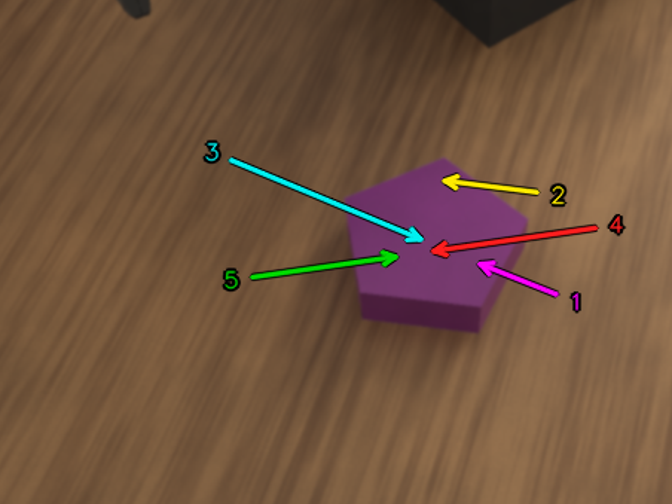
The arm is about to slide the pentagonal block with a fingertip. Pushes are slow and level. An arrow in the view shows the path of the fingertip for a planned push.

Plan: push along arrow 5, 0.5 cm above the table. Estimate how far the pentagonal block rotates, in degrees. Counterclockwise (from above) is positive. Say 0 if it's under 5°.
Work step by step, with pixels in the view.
The push goes from (252, 277) to (395, 256).
In the view, it goes mostly right.
The center of mass is at (431, 246). Projected to the push's height, it's at (431, 251).
The push's line passes through the center of mass.
Pushing right, through the center of mass, slides it with almost no turn.
Answer: 0
